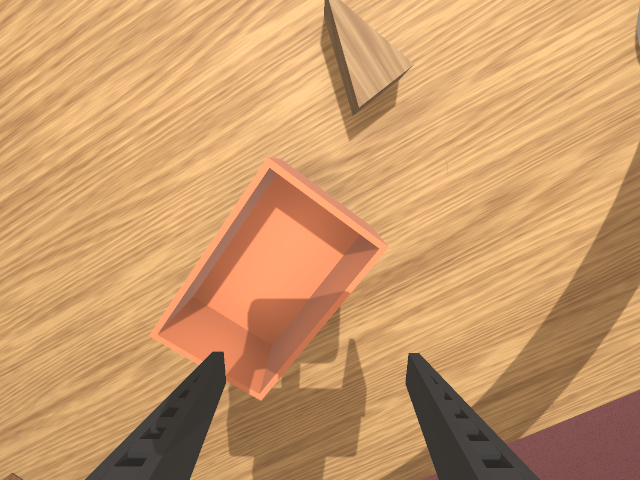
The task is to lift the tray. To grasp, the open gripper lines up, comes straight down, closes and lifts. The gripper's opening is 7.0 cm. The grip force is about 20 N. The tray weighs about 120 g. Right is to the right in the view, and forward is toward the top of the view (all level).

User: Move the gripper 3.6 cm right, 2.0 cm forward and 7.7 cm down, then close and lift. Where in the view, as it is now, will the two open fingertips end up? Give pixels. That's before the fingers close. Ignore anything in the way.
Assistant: (318, 255) and (429, 256)

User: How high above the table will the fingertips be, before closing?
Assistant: 4.7 cm

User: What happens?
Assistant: It's held firmly, and lifts cleanly.
